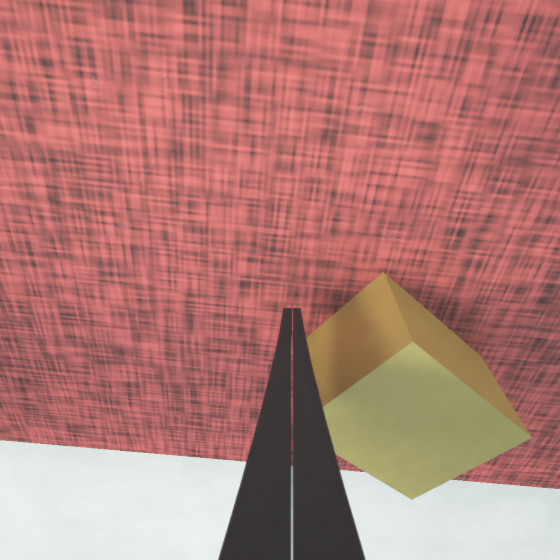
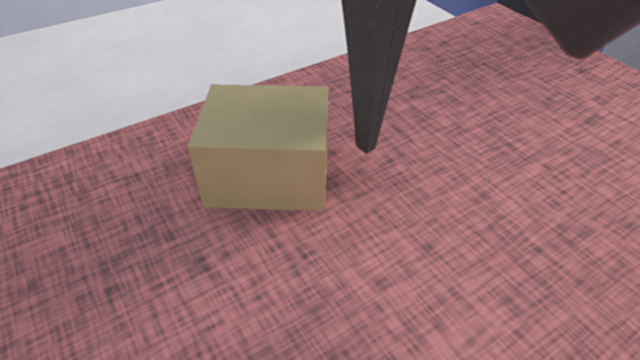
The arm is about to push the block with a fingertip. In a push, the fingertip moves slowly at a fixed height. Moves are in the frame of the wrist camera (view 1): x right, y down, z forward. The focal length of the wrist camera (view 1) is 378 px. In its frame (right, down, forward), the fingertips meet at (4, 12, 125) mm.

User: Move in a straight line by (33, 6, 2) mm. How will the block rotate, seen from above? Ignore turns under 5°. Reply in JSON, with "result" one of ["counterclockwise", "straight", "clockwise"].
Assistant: {"result": "clockwise"}

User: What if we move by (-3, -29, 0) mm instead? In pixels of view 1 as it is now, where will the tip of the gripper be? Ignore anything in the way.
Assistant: (282, 227)
